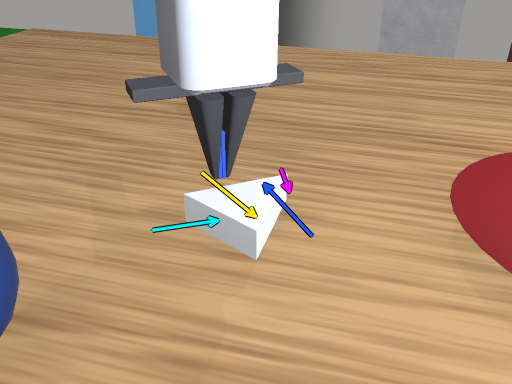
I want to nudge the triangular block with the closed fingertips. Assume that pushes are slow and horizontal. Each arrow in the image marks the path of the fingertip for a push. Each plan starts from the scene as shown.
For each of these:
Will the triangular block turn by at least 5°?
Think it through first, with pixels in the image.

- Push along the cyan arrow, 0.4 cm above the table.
Center of mass: [243, 211]
Path: [153, 230] to [217, 220]
Looking along the push, its line passes 0.1 cm left of the center of mass.
The fingertip meets that side 32° from head-on, so it slides along it, and the force ends up left of the center of mass.
That turns it clockwise.
Answer: Yes.

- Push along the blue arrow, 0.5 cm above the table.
Center of mass: [243, 211]
Path: [311, 235] to [264, 184]
Looking along the push, its line passes 2.4 cm right of the center of mass.
Pushing on the right turns it counterclockwise.
Answer: Yes.
